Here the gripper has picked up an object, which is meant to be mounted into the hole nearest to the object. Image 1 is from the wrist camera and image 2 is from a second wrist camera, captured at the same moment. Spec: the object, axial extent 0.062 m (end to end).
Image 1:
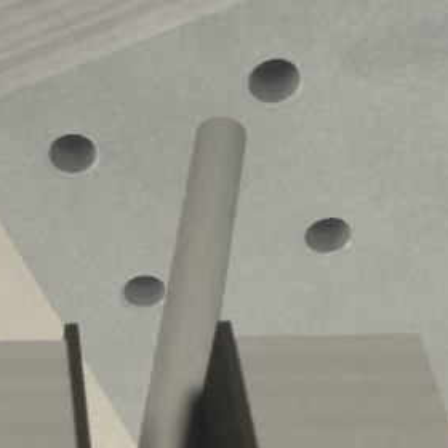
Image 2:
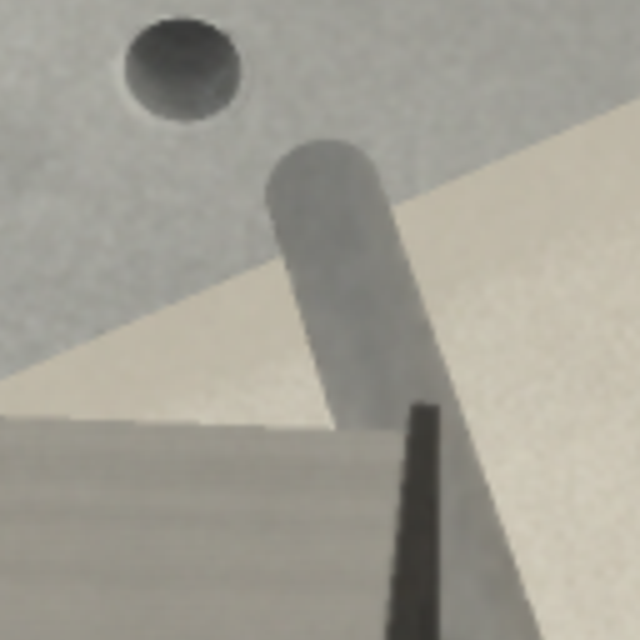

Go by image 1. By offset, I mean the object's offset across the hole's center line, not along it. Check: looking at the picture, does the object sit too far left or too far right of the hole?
Too far left

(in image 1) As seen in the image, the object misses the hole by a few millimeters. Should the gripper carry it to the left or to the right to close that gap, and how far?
To the right, 5 mm

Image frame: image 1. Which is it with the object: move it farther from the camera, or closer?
Move it farther from the camera, 2 mm.

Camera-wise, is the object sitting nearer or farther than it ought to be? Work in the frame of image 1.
nearer

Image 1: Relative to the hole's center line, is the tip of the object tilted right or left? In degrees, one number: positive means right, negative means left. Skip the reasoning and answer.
8.8

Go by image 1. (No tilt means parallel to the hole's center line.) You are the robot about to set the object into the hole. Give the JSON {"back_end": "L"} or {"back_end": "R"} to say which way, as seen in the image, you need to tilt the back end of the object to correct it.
{"back_end": "R"}
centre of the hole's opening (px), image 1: [274, 84]
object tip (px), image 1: [220, 137]
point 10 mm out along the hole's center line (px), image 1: [284, 150]
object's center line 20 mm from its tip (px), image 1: [195, 288]
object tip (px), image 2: [322, 190]
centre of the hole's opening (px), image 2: [183, 76]
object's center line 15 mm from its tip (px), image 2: [392, 401]
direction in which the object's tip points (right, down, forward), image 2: [-0.21, -0.62, 0.75]
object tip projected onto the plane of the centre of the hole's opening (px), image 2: [320, 78]
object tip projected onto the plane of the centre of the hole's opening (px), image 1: [215, 80]
